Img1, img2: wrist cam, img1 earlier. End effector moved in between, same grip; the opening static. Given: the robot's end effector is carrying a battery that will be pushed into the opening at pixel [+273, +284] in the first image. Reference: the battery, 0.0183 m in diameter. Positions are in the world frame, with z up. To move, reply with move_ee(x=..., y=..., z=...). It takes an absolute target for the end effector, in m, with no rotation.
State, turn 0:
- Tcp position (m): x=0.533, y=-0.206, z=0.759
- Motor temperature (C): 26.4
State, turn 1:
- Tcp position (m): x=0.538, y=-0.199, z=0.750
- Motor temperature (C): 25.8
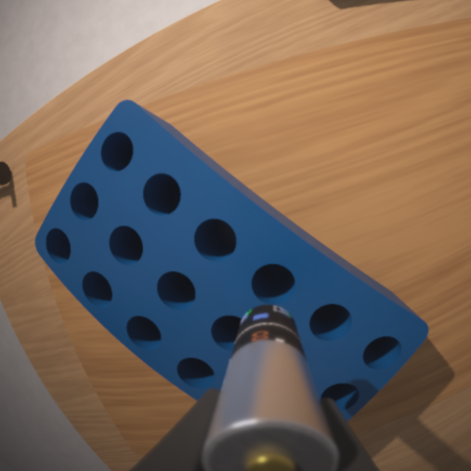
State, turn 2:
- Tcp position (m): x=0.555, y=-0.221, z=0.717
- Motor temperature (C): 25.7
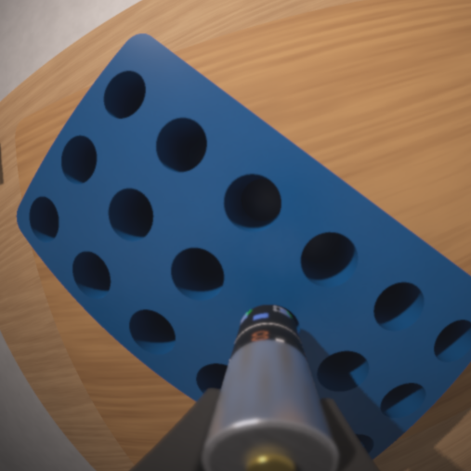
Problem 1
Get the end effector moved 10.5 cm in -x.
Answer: move_ee(x=0.450, y=-0.221, z=0.717)
